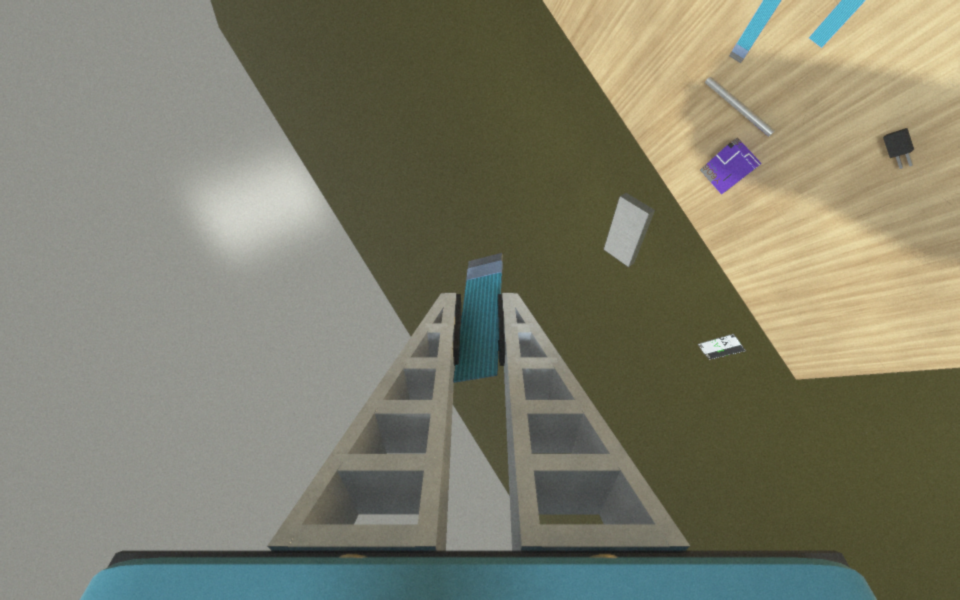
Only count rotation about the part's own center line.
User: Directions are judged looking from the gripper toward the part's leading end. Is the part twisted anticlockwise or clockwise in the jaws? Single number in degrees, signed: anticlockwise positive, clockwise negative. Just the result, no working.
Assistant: 20
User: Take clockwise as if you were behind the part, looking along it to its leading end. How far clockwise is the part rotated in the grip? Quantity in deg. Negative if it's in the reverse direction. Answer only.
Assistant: -20
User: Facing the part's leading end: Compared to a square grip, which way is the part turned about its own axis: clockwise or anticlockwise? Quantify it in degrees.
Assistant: 20 degrees clockwise
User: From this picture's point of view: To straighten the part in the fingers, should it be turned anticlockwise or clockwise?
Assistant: Clockwise
